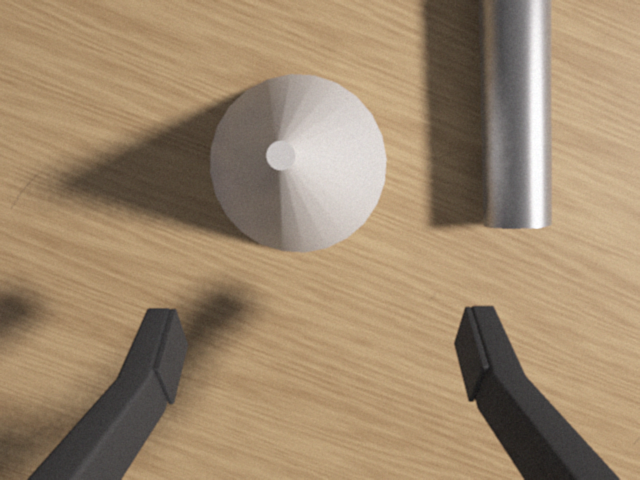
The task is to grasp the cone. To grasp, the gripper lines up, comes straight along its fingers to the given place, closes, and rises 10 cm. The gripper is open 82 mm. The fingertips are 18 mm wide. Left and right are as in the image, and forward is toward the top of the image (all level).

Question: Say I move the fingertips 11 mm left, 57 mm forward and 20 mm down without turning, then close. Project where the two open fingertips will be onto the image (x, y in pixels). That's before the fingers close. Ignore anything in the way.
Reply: (159, 137) and (413, 135)

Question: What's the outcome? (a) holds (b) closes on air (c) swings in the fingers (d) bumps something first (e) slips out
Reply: a

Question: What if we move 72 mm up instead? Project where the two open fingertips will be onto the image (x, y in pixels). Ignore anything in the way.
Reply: (42, 479) and (600, 475)

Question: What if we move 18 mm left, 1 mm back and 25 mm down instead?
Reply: (150, 307) and (385, 305)

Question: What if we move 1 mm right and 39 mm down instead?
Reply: (215, 295) and (432, 293)
